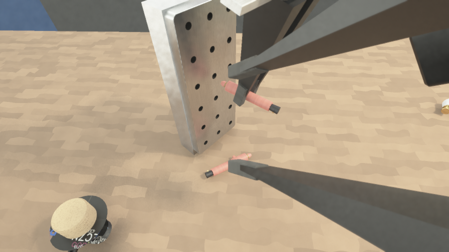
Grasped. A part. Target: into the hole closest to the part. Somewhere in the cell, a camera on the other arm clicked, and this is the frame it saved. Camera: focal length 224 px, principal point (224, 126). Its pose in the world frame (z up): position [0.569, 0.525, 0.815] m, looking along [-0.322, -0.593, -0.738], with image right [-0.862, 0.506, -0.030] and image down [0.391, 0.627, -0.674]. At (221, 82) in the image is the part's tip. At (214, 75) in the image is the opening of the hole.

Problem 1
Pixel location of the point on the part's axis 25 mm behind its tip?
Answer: (240, 91)
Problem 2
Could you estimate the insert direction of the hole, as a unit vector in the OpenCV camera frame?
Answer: [-0.73, -0.49, 0.48]
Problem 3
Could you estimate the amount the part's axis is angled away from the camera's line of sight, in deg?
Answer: 67.1°
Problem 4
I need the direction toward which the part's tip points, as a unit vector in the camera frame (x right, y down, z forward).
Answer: [-0.83, -0.47, 0.30]
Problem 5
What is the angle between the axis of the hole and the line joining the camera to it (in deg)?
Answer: 52.9°
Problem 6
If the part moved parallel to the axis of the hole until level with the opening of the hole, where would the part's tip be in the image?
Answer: (214, 78)
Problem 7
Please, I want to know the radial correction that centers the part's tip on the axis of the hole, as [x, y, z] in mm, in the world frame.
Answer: [-0.2, -0.1, 3.8]
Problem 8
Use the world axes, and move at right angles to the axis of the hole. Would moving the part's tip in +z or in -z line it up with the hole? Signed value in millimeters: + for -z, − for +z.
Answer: -3.8
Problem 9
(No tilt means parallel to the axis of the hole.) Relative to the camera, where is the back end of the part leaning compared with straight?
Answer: Away from the camera
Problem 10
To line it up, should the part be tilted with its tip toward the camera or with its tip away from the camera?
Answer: Tilt it 11.9° with its tip away from the camera.
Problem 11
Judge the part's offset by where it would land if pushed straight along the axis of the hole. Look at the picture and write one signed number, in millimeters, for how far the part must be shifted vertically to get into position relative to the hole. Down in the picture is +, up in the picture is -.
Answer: -2.8 mm
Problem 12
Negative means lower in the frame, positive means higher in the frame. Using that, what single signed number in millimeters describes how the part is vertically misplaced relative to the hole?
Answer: -2.8 mm
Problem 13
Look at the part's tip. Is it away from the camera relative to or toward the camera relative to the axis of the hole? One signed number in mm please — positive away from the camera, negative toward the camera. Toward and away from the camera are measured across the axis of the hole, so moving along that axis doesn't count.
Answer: 2.6
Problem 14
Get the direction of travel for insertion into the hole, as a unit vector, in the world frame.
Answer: [0.28, -0.96, 0.00]
